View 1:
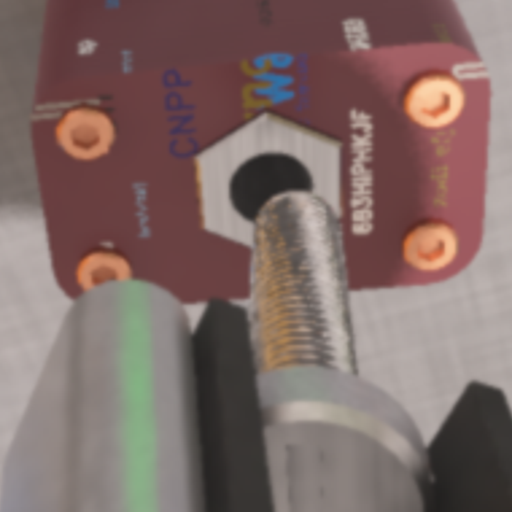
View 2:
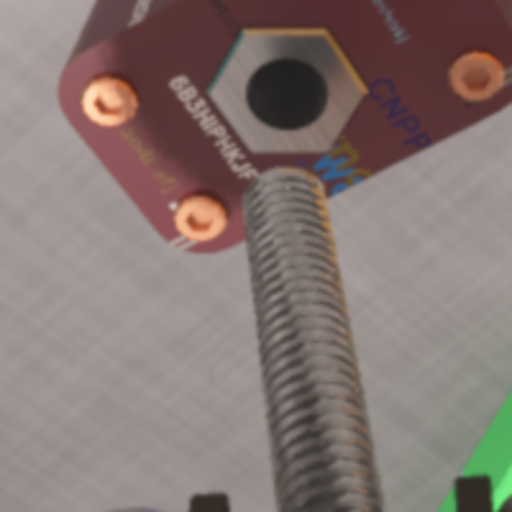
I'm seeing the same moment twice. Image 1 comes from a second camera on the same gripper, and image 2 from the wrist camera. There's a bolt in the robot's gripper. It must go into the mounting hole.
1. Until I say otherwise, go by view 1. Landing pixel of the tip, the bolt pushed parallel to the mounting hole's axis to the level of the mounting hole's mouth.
(284, 158)

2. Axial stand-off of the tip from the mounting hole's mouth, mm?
13.4 mm

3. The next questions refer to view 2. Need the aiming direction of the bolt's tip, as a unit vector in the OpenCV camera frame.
[-0.21, -0.54, 0.81]

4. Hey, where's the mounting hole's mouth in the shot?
(287, 94)

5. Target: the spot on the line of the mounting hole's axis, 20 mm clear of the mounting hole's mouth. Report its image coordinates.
(272, 203)

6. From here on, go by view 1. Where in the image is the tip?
(296, 230)

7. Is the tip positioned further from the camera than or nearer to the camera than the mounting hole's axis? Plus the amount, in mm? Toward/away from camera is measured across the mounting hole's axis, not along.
nearer, 3.2 mm

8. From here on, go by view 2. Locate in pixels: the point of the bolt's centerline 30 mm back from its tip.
(322, 453)

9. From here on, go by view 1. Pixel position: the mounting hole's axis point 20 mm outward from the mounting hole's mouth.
(288, 303)

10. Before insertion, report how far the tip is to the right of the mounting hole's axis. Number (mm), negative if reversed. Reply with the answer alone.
1.8

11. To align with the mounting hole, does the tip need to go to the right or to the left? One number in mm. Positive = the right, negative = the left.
-1.8

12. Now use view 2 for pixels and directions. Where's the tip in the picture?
(283, 197)

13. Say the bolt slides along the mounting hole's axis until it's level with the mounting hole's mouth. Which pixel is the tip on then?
(292, 125)

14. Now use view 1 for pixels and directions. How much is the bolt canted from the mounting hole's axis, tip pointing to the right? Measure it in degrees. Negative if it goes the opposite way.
3

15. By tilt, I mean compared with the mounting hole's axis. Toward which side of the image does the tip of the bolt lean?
Right

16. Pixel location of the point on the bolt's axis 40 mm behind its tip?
(304, 448)

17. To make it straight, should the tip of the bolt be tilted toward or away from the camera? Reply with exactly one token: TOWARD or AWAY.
TOWARD

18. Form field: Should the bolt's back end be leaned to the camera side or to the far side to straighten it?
The back end should be leaned 12° to the far side.

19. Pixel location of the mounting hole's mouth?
(270, 189)

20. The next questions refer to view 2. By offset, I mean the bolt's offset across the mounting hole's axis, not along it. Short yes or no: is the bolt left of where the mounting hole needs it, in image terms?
No

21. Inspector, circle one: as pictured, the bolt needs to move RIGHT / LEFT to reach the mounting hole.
Left
